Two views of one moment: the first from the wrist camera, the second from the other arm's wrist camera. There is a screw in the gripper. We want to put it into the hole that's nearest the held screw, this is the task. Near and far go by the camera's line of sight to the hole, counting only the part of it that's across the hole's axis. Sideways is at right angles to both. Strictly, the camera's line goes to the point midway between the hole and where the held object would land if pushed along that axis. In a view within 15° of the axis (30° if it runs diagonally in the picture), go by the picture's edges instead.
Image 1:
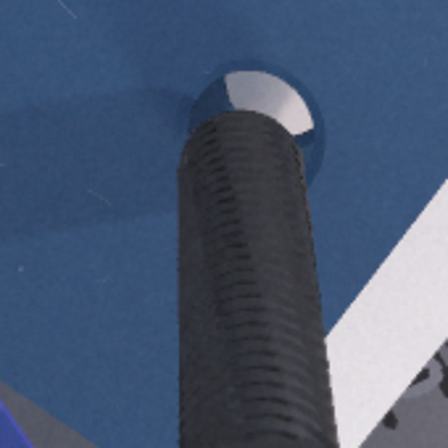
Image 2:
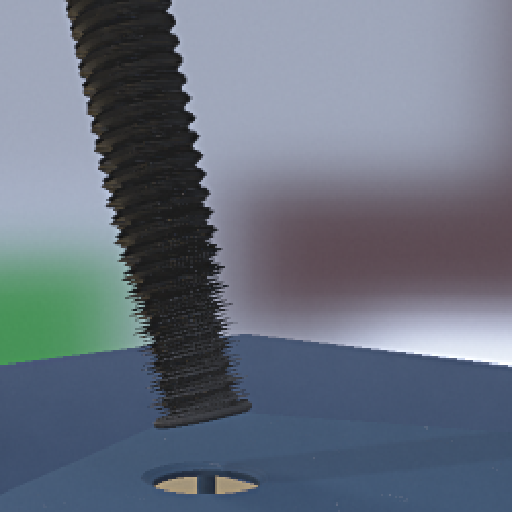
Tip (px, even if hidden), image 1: (240, 166)
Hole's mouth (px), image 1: (249, 138)
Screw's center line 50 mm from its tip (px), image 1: (251, 329)
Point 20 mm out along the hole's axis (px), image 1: (231, 170)
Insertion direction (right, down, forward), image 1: [0.12, -0.48, 0.87]
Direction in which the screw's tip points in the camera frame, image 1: [-0.05, -0.63, 0.77]
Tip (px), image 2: (203, 419)
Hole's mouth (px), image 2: (205, 476)
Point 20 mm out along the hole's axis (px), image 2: (205, 373)
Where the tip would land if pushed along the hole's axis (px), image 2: (203, 474)
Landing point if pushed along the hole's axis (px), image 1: (250, 149)
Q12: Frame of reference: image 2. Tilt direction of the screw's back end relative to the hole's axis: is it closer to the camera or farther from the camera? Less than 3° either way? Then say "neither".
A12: Farther
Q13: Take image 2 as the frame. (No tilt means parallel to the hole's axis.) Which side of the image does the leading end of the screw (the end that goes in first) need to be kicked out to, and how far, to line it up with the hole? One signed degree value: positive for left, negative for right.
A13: 11°
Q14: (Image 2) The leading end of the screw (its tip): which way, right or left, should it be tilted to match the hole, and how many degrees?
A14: Left, 11°
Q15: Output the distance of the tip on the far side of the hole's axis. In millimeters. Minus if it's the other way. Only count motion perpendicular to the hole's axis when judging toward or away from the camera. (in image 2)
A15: 1.7
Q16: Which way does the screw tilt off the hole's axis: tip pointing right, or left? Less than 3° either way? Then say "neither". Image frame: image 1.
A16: Left
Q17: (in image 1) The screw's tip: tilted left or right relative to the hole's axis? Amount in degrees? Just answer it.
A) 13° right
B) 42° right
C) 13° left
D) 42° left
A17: C
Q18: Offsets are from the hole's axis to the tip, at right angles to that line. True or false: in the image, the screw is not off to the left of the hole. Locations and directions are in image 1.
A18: True
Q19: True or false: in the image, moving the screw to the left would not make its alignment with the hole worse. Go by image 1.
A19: True
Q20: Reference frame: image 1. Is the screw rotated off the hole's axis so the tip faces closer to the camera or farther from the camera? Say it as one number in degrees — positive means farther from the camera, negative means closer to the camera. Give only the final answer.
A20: -4
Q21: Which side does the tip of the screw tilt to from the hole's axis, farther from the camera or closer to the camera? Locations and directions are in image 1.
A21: Closer
